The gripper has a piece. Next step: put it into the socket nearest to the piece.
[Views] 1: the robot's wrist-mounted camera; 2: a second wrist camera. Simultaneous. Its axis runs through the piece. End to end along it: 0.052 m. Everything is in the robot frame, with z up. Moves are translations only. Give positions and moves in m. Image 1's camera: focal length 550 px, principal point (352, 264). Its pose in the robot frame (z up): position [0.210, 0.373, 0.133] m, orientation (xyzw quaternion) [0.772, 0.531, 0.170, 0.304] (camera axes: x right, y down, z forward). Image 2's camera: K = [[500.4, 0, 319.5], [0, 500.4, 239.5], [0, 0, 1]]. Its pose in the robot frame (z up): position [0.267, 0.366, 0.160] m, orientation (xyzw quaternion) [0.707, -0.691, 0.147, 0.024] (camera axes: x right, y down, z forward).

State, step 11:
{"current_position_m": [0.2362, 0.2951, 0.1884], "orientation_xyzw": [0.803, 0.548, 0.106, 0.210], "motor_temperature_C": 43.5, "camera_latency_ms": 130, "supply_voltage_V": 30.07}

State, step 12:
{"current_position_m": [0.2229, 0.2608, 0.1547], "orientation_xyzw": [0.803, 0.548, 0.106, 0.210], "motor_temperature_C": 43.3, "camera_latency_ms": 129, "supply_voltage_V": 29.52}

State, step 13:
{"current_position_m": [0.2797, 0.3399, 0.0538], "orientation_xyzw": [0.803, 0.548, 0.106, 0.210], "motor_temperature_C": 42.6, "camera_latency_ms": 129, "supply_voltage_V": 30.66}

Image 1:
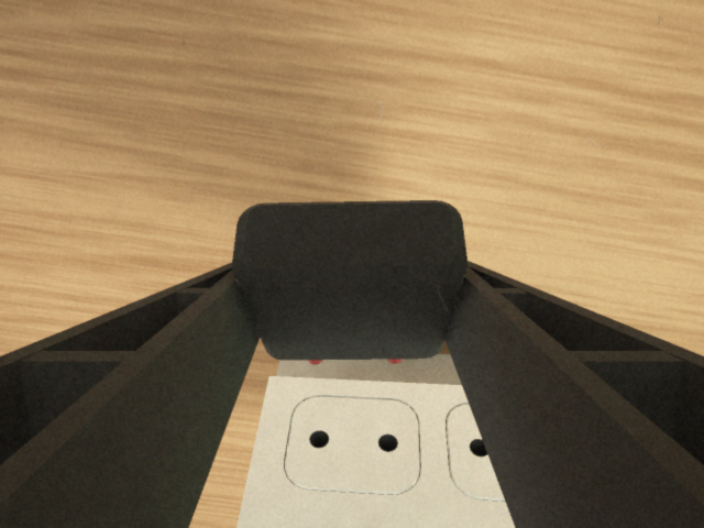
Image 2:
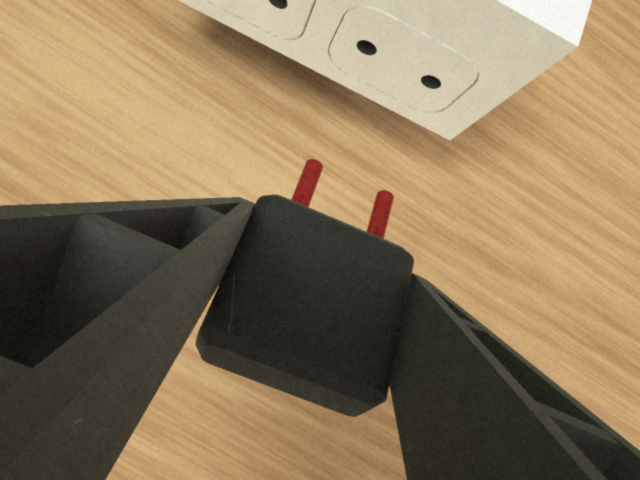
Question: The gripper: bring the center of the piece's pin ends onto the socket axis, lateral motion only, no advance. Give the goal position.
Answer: [0.2796, 0.3398, 0.0558]

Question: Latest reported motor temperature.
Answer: 42.6 C

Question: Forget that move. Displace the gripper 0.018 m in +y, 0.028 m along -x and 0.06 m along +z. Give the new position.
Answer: [0.2517, 0.3579, 0.1138]

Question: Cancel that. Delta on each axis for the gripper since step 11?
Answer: [0.0435, 0.0448, -0.1346]
